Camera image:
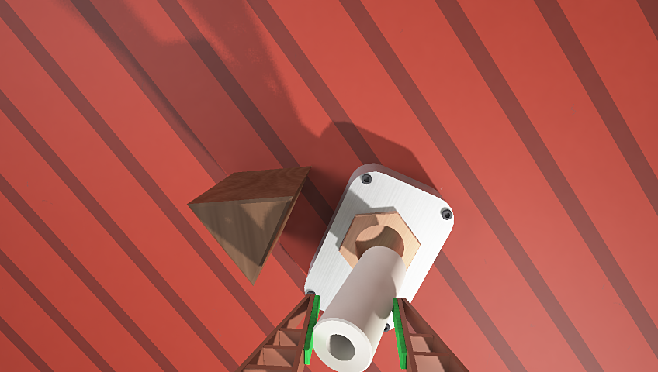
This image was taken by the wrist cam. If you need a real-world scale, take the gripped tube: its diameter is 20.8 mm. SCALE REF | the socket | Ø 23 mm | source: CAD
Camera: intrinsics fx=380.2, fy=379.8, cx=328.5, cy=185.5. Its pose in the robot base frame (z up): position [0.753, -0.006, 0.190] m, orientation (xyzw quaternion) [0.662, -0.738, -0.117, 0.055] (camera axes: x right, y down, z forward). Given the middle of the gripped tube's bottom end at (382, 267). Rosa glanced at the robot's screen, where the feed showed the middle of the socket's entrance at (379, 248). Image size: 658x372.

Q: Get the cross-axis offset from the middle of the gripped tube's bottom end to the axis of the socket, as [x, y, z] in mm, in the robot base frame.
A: [4.3, 0.4, 0.0]
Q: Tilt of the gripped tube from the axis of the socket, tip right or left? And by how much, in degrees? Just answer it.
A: 18.0° right
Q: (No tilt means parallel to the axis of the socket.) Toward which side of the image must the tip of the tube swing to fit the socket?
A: Left
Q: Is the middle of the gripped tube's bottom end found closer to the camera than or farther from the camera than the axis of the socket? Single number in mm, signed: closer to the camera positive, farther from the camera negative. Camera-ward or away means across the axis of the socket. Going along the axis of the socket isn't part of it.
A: -4.3
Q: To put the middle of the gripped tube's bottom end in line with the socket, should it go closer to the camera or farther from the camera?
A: closer
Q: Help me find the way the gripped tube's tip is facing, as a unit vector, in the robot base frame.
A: [0.02, -0.31, -0.95]
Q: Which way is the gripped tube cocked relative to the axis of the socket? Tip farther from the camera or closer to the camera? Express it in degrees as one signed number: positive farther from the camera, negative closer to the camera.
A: -0.6
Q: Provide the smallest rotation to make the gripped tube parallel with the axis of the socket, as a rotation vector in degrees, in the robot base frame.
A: [18, 1, 0]
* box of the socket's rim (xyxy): [354, 225, 404, 270]
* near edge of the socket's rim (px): (376, 225)
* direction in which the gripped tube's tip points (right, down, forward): [0.37, -0.28, 0.88]
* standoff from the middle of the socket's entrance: 11.8 mm
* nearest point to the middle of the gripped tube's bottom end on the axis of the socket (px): (380, 259)
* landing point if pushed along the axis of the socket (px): (380, 256)
